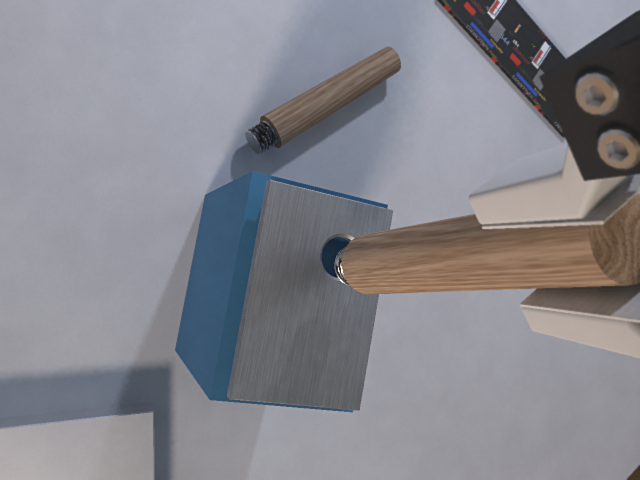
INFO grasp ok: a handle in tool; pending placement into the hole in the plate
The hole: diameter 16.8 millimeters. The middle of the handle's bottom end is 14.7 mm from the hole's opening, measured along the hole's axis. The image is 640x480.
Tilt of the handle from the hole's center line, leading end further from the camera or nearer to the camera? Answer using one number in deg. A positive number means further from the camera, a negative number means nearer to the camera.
0

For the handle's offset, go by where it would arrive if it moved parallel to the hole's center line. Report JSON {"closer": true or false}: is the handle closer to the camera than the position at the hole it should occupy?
{"closer": true}

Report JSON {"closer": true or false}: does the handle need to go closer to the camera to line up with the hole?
{"closer": false}

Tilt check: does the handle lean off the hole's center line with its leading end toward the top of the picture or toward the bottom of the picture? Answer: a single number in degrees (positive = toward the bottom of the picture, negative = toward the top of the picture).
+5

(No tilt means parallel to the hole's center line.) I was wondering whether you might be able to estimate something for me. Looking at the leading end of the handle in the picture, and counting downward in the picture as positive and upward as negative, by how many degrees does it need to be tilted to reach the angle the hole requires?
-5°

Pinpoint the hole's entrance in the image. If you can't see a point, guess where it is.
(341, 257)

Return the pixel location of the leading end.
(352, 265)

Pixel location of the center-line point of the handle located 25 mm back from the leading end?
(386, 262)

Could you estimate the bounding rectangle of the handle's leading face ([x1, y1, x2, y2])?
[335, 246, 370, 285]

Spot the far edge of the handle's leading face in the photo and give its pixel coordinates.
(370, 266)

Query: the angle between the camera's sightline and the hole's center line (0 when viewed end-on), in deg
25

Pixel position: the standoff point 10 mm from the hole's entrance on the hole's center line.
(352, 257)

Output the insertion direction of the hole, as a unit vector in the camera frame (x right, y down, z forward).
[-0.36, 0.00, 0.93]

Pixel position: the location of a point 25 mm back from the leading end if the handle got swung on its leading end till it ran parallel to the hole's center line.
(386, 268)

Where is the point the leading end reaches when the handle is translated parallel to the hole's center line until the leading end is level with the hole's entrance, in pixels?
(336, 264)

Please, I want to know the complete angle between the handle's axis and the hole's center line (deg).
5
